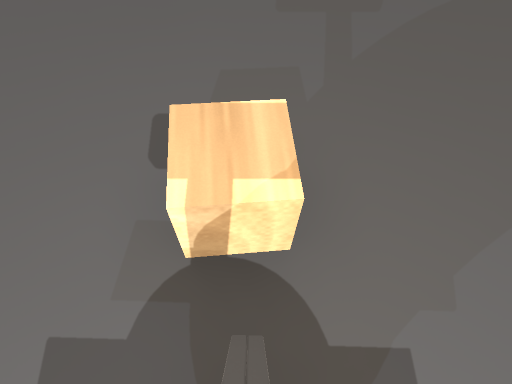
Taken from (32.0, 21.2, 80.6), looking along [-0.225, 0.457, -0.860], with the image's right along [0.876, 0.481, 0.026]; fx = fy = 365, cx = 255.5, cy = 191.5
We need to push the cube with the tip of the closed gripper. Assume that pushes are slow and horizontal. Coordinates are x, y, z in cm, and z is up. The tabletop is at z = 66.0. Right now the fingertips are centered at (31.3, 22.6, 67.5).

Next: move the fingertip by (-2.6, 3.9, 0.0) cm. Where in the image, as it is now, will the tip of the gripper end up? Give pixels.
(237, 223)

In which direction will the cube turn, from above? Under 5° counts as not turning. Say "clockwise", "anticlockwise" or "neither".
neither
